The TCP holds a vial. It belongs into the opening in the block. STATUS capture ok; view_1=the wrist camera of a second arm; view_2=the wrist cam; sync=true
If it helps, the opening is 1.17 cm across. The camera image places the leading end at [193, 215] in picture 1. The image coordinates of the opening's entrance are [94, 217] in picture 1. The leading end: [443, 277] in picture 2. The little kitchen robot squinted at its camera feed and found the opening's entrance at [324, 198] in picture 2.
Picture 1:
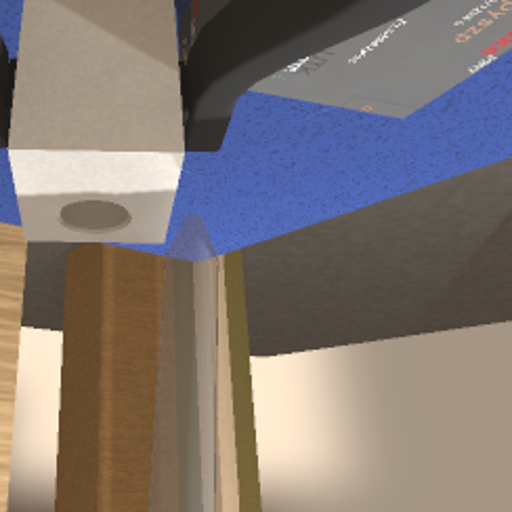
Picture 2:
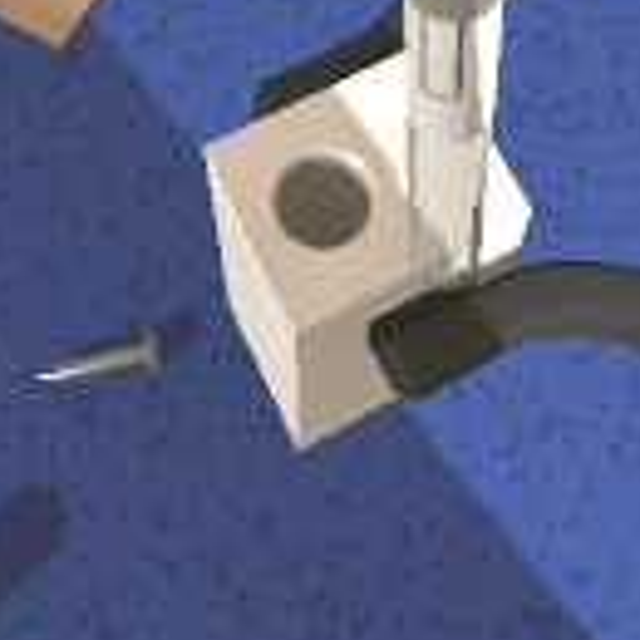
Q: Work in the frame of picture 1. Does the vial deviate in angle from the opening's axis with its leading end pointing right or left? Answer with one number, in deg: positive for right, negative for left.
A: +6

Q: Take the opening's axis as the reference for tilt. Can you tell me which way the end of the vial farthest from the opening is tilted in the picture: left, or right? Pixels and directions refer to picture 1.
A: Left

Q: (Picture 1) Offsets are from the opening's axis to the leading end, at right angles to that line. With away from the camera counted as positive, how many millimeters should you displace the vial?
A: 6.2 mm

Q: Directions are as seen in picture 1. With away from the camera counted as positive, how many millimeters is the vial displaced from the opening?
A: -6.2 mm
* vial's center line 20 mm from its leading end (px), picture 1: [188, 345]
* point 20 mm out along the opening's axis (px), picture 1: [91, 338]
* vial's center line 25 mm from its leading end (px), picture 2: [446, 187]
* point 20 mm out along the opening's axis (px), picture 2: [326, 138]
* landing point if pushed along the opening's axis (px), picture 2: [441, 284]
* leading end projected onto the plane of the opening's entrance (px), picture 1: [192, 198]

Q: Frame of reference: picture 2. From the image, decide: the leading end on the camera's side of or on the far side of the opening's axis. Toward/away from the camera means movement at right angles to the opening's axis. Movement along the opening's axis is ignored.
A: camera's side

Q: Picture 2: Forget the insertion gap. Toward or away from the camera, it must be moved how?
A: Away from the camera
